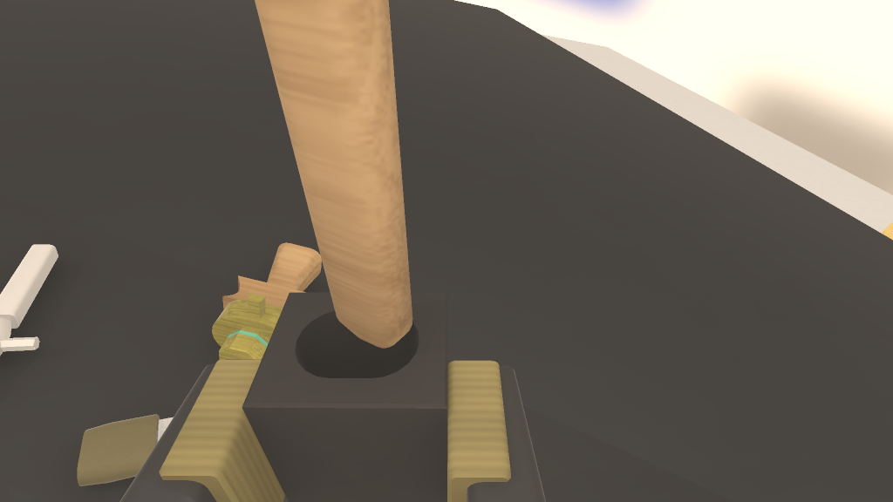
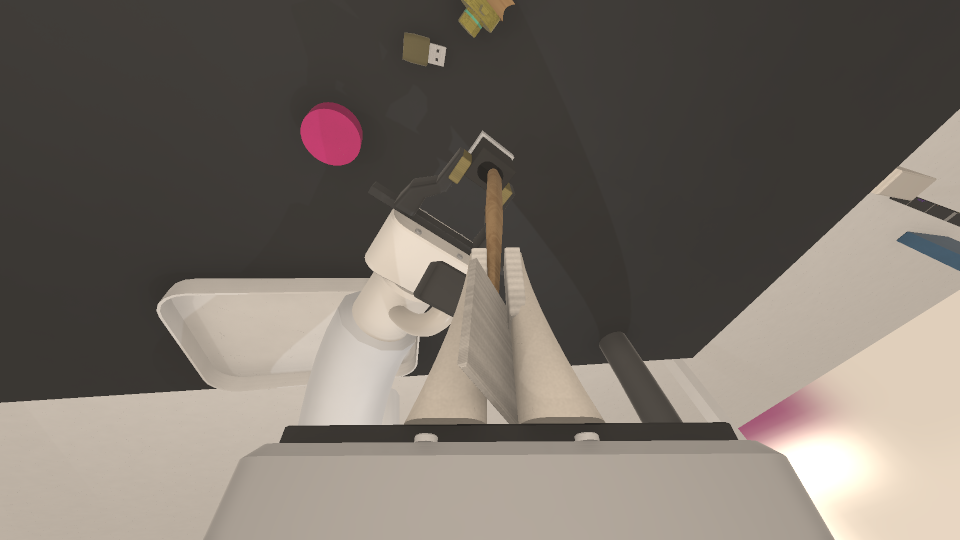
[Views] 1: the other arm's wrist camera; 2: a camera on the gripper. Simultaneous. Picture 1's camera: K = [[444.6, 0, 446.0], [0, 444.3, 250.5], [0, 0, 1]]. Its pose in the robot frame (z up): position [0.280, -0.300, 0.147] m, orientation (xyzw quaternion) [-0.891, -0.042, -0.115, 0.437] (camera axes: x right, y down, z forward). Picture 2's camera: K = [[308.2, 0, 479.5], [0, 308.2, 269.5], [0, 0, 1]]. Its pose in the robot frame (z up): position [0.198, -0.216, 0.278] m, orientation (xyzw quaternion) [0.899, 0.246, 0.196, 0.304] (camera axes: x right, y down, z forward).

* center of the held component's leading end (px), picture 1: (376, 332)
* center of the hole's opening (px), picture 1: (357, 341)
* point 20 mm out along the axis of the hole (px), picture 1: (336, 225)
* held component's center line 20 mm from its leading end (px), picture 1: (358, 225)
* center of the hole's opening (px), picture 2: (490, 174)
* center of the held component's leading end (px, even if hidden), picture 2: (494, 174)
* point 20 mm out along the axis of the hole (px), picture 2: (491, 183)
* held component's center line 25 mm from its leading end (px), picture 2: (494, 190)
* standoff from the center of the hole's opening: 0.4 mm
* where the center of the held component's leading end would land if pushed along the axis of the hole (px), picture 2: (494, 174)
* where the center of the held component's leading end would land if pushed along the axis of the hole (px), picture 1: (377, 334)

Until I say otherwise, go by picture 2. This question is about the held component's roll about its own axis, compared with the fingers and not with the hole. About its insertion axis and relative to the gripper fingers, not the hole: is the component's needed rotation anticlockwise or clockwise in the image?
clockwise

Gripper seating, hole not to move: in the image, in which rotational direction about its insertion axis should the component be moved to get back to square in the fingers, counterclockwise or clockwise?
Clockwise

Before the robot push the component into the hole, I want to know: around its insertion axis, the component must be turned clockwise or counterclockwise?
Counterclockwise

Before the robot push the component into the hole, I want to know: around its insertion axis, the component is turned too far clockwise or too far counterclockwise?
Too far clockwise

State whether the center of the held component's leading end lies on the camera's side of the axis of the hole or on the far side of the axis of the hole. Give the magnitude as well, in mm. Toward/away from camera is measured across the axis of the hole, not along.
0.9 mm to the far side

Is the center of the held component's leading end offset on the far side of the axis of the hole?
yes

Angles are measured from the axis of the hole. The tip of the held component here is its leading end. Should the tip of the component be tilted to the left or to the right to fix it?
The tip should be tilted to the left.

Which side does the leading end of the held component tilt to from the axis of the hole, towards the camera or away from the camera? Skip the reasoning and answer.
towards

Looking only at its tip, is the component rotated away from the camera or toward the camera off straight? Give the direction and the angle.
Toward the camera, 4°

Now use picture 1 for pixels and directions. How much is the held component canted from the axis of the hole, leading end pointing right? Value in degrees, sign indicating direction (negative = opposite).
1

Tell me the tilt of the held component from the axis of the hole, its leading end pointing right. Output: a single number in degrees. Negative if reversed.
1
